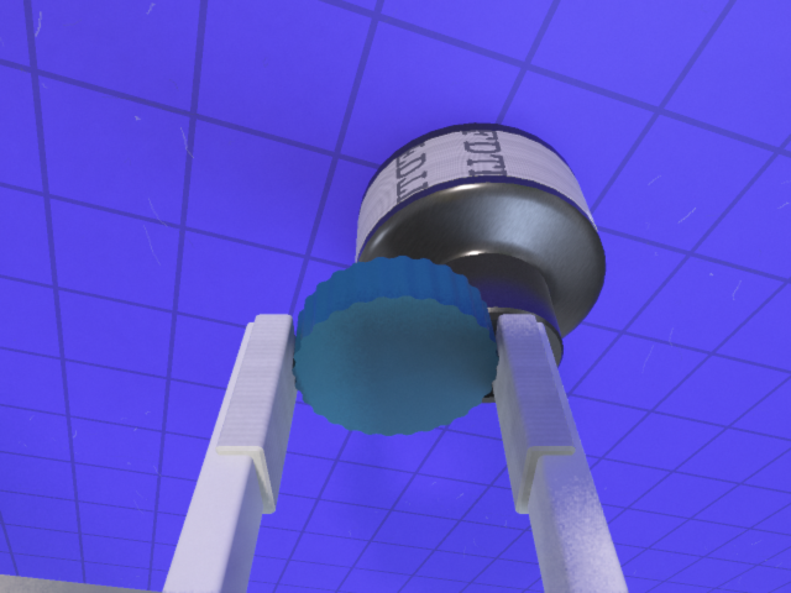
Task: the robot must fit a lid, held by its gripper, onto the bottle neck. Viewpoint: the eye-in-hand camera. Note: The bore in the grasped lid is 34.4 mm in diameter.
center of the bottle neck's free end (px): (489, 361)
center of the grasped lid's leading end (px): (393, 332)
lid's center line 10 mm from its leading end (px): (396, 368)
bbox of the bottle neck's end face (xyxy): [419, 312, 561, 403]
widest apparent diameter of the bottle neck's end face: 142 px
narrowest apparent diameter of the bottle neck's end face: 90 px
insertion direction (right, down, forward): [0.00, -0.69, 0.72]
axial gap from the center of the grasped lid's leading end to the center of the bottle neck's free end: 3.0 mm
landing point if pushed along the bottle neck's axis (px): (393, 322)
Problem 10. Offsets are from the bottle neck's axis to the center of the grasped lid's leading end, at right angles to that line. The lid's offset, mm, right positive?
-20.0 mm
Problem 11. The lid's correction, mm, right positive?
20.0 mm
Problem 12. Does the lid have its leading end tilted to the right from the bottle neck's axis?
no
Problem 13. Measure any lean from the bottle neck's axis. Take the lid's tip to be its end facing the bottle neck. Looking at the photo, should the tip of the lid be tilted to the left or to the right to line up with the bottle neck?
To the right.
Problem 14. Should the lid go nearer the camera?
No
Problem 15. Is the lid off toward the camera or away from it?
toward
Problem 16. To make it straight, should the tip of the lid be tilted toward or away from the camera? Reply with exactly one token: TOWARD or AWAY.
TOWARD
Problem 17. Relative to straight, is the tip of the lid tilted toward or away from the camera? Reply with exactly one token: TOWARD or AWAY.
AWAY
